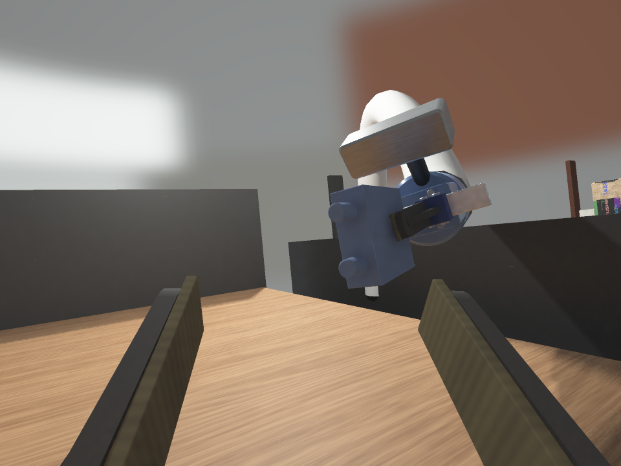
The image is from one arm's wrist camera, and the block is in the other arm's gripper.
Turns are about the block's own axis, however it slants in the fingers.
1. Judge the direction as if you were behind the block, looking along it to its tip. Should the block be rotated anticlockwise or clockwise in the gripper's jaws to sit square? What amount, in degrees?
5° clockwise
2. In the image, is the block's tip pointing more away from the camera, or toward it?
Toward
